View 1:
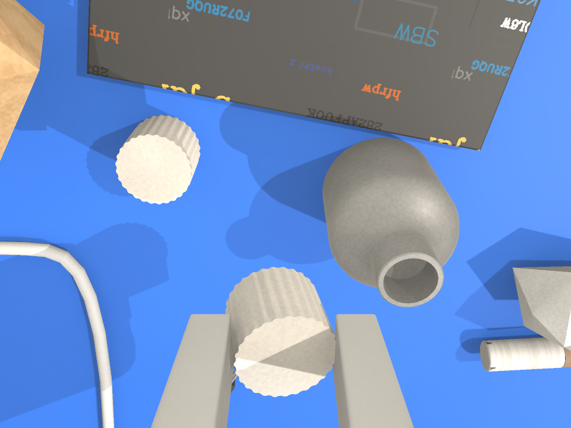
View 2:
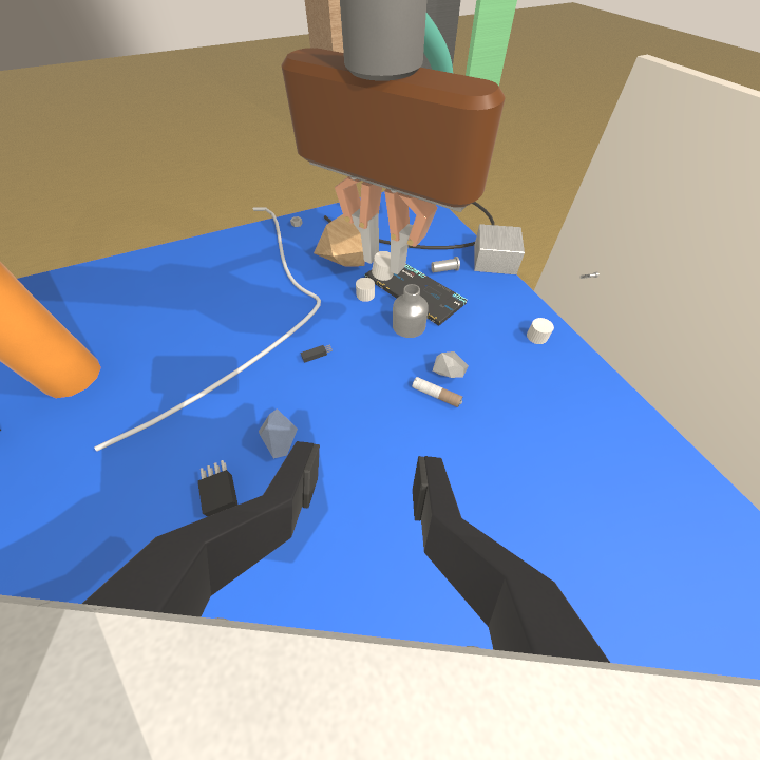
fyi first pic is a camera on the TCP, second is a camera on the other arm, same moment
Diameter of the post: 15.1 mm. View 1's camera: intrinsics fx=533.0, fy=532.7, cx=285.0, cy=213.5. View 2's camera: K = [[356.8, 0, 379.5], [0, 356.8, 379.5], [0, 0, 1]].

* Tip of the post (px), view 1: (410,281)
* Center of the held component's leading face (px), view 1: (272,305)
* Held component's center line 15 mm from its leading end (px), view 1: (285,353)
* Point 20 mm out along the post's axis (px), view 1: (432,341)
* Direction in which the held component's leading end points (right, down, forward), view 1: [-0.20, -0.47, 0.86]
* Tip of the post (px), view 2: (412,289)
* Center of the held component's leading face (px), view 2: (382,272)
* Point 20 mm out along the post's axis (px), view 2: (413,271)
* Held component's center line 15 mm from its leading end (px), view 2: (385,260)
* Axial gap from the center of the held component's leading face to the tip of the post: 6.8 mm
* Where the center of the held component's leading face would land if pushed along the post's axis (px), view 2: (382,278)
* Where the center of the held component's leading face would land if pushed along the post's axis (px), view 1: (272,287)
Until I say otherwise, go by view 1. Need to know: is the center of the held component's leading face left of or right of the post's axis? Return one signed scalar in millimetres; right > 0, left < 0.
-31.0
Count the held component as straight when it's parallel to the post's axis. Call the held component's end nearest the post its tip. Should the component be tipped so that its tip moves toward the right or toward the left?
Its tip should move toward the right.
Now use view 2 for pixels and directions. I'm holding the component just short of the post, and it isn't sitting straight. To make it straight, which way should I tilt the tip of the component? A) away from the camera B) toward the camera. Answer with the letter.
B
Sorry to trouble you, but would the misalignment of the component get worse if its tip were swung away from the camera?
Yes
